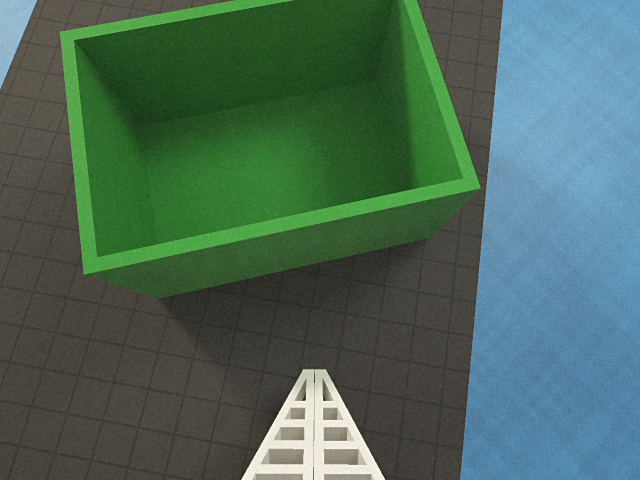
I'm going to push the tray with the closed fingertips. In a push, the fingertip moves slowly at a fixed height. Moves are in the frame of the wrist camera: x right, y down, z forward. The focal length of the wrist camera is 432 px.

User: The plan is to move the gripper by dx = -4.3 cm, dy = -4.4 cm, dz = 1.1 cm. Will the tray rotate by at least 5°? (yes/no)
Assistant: yes
